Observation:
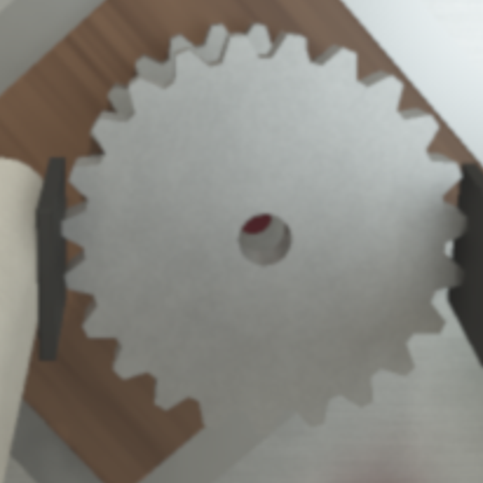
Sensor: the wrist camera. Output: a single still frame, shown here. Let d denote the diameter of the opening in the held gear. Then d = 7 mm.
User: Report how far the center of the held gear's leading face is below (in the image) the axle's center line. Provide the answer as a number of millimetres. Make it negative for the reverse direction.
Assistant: -0.6
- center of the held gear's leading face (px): (259, 226)
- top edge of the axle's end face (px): (253, 196)

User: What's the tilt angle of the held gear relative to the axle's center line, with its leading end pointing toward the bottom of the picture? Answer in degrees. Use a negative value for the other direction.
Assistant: 0

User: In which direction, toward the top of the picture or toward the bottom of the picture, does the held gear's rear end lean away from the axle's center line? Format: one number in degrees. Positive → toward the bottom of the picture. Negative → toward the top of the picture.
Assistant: 0
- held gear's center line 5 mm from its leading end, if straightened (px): (262, 234)
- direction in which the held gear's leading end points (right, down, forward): [0.00, -0.17, 0.98]

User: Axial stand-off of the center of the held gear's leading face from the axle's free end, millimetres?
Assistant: Unclear from nearly end-on: roughly 0 to 17 mm. A side view would settle it.

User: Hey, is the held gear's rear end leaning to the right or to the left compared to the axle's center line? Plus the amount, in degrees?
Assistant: 0°
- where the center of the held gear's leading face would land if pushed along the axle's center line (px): (253, 212)
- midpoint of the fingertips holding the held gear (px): (259, 229)
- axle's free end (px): (253, 215)
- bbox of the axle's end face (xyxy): [234, 196, 272, 234]
